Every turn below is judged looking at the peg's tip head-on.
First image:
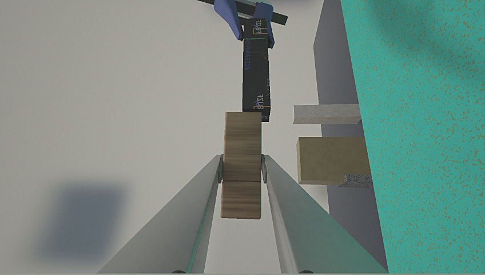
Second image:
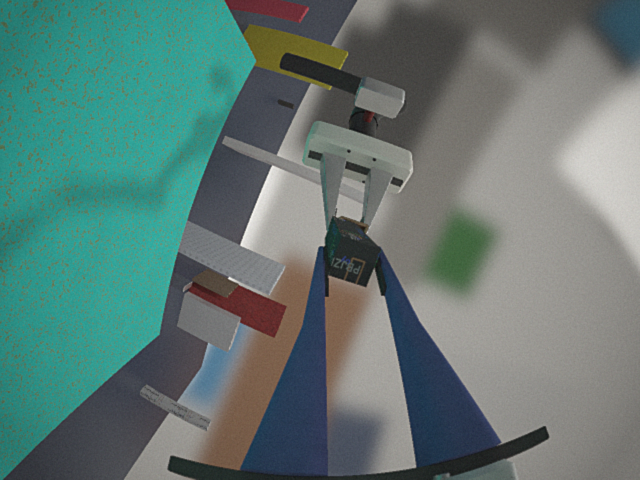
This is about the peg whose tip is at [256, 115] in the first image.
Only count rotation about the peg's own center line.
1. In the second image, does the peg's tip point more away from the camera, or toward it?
away
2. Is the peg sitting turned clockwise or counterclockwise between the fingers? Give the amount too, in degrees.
counterclockwise, 19°
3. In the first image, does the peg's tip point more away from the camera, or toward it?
toward
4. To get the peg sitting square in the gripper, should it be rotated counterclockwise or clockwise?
clockwise
